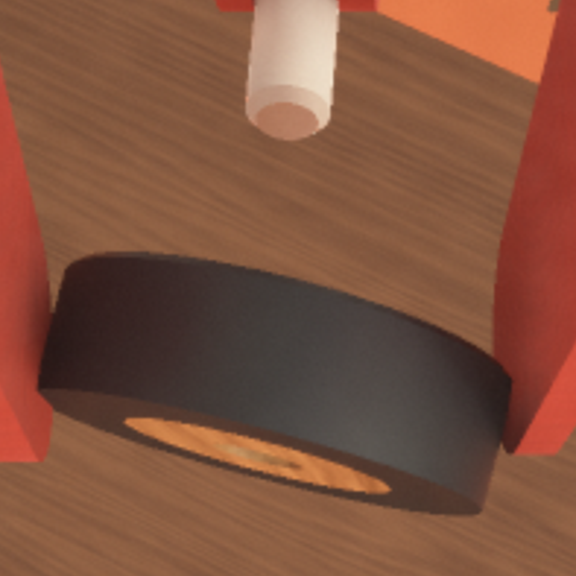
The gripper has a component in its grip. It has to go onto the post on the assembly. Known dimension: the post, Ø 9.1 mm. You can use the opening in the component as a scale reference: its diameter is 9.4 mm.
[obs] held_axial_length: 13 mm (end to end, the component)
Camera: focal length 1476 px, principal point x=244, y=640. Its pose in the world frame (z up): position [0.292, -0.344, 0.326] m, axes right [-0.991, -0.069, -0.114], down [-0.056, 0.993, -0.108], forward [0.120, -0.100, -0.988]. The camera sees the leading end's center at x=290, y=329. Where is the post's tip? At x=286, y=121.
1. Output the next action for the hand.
Tilt the component's back end 10° to the right and 16° toward the viewer, pivoting on its leading end. Shift the component 2.2 mm to the left and 3.1 mm away from the viewer. Then push it straight on.
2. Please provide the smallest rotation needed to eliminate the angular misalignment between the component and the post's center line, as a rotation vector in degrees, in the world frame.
[14, -2, 11]
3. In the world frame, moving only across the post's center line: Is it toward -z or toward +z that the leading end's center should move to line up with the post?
-z
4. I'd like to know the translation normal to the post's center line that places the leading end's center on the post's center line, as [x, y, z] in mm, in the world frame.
[2.6, 0.4, -2.8]
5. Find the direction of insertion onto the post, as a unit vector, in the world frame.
[0.00, -0.99, -0.16]
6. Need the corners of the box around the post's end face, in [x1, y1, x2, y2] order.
[255, 102, 318, 139]
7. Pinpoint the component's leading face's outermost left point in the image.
x=68, y=271
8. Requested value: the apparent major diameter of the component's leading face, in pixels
463 px
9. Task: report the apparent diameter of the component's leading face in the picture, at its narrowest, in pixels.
91 px
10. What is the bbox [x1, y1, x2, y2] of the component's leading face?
[68, 248, 515, 396]
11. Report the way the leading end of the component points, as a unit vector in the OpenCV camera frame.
[0.25, -0.97, -0.02]
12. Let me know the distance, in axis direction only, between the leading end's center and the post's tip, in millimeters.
25.7 mm
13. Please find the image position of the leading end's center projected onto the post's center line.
x=267, y=341
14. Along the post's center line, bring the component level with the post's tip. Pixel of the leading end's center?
x=309, y=105
